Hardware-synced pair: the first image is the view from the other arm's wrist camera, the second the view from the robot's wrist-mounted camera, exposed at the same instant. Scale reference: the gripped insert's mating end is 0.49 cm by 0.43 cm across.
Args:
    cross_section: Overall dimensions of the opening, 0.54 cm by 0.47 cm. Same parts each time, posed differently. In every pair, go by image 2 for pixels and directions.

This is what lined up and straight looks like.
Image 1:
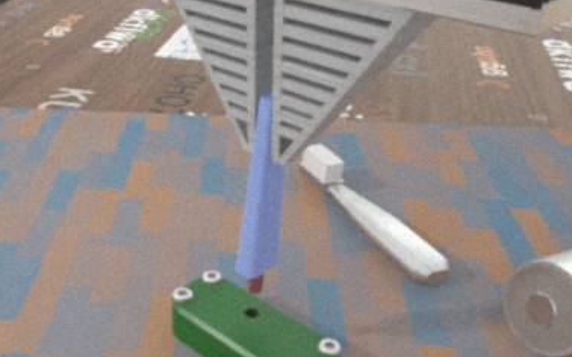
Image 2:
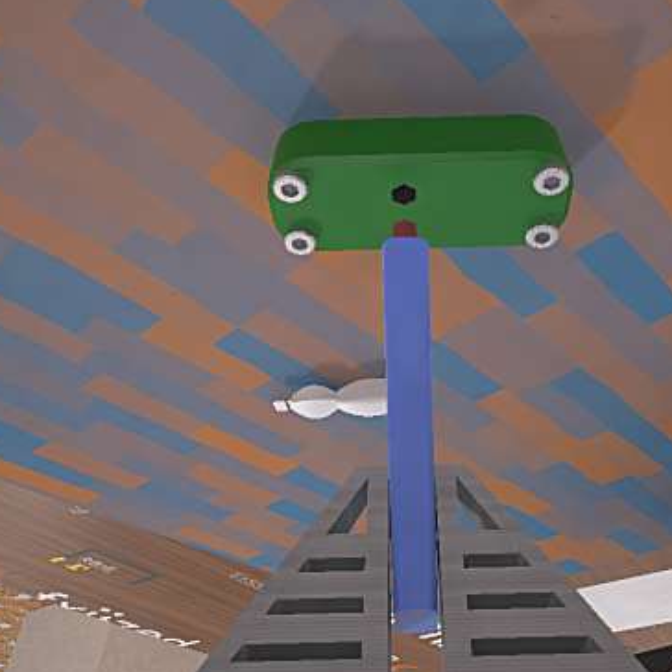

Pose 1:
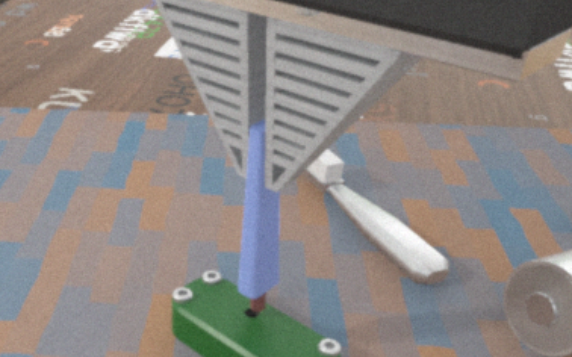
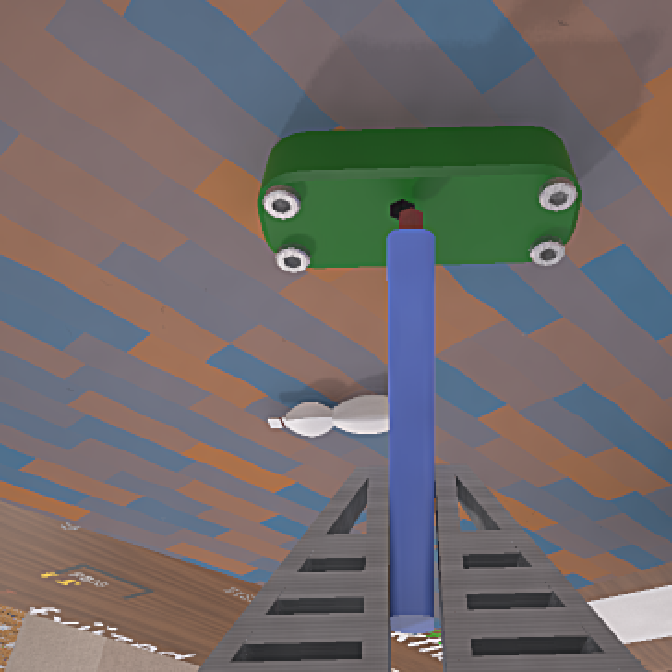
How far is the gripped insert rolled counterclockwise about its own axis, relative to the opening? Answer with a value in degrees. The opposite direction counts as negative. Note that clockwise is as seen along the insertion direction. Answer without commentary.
0

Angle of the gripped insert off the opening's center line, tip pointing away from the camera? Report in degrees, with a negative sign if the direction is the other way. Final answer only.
-4
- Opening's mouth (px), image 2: (402, 210)

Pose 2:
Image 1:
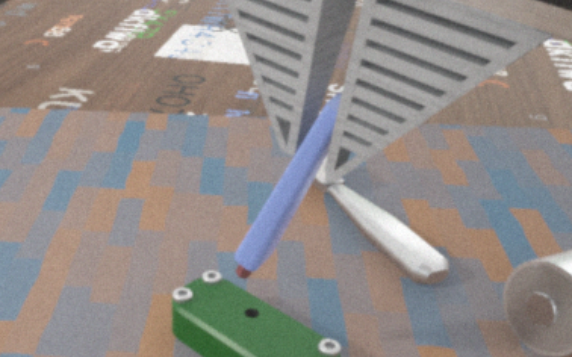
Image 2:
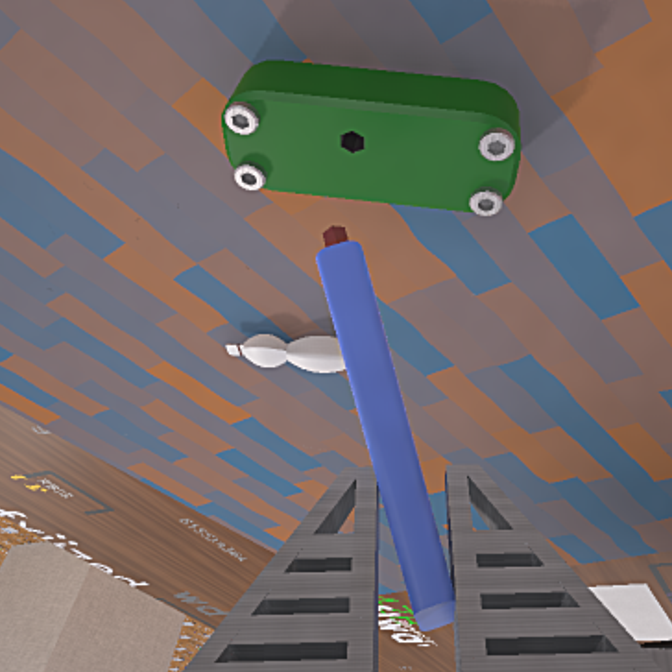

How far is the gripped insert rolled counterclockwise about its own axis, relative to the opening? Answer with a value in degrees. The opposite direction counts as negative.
12
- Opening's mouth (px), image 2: (352, 142)

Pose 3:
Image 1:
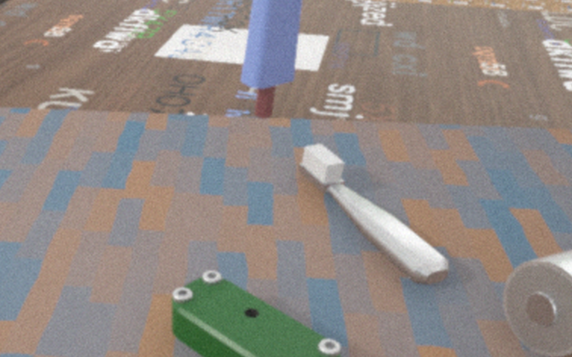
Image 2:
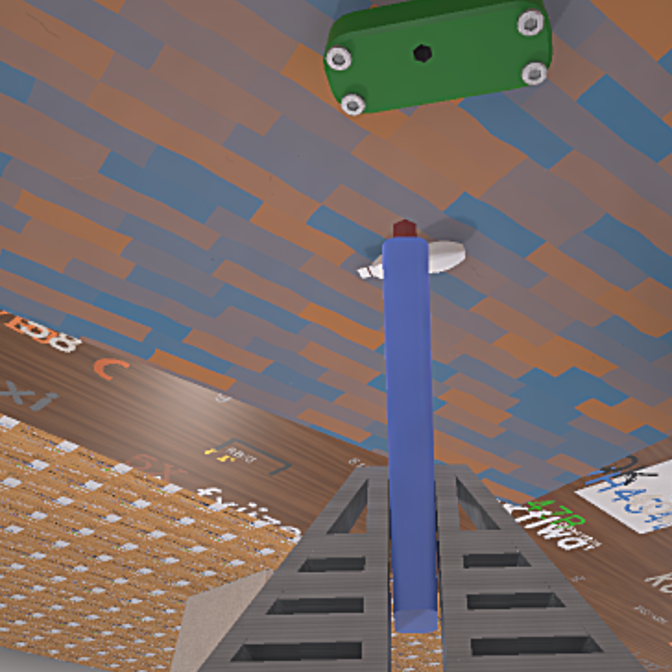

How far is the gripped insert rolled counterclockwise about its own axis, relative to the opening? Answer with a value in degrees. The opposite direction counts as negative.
-11

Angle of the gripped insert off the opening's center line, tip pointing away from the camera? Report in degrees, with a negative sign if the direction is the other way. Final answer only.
0
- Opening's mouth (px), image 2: (422, 53)
